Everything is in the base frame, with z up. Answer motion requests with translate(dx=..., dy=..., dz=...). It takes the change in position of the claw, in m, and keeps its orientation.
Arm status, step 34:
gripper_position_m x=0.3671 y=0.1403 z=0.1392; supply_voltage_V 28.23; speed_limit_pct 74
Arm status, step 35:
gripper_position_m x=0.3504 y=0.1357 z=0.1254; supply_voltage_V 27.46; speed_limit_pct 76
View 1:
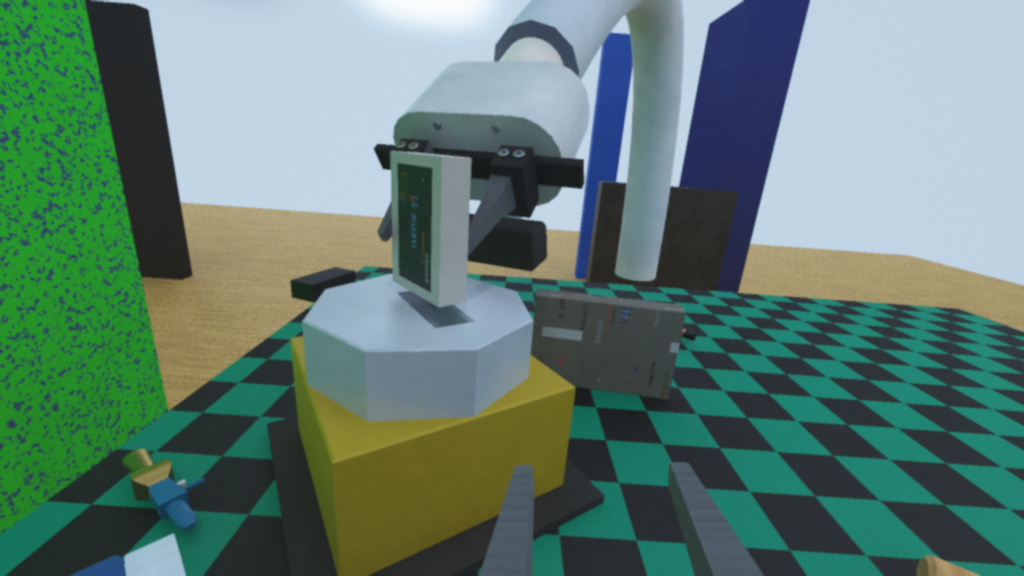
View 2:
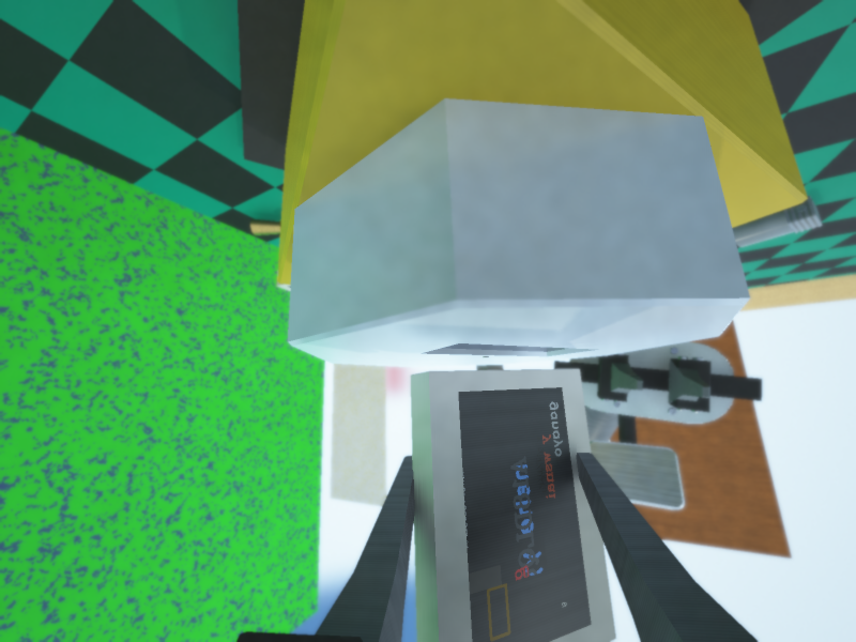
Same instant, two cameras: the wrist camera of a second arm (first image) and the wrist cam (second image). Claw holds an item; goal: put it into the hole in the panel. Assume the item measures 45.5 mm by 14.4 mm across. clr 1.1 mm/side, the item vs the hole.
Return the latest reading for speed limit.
76%
